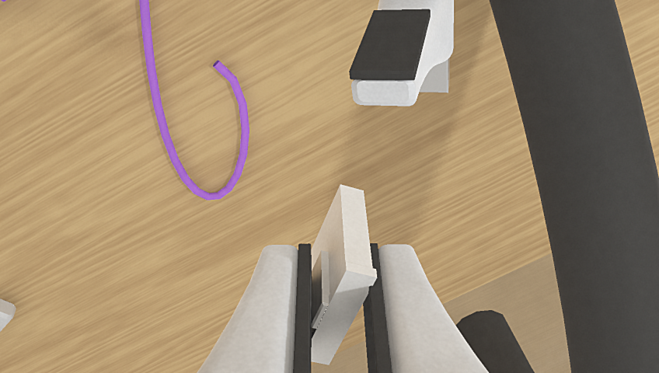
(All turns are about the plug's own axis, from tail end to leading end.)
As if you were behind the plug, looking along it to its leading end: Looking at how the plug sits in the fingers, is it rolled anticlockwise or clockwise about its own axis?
Clockwise
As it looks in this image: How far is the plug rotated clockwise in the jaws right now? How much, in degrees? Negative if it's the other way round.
+19
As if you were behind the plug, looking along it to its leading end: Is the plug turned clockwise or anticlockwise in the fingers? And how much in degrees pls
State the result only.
Clockwise, 19 degrees
